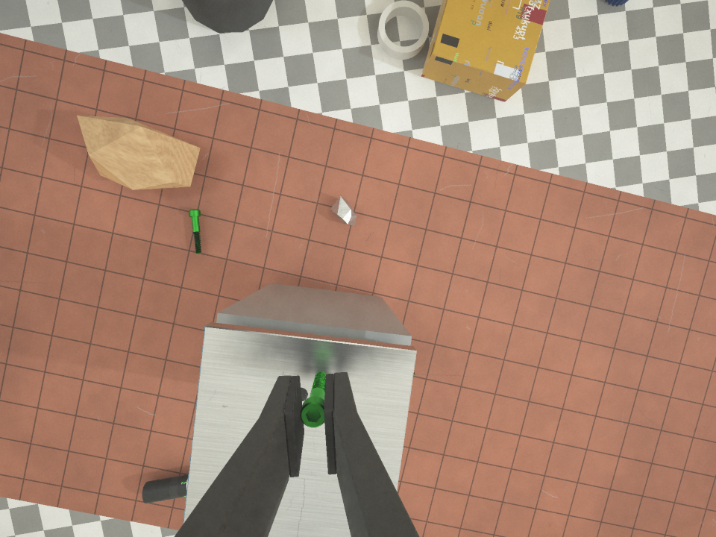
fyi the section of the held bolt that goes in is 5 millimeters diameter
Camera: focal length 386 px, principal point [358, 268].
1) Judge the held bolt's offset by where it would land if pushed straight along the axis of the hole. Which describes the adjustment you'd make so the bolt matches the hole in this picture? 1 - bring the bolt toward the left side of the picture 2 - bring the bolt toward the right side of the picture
1
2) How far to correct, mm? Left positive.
6.2 mm
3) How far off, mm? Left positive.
-6.2 mm
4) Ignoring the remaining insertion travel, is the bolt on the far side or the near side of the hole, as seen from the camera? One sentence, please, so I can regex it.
It is on the near side.
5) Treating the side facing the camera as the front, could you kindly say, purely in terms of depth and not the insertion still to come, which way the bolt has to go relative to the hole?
Toward the back
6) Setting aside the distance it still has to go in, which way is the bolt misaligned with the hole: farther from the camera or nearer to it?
Nearer
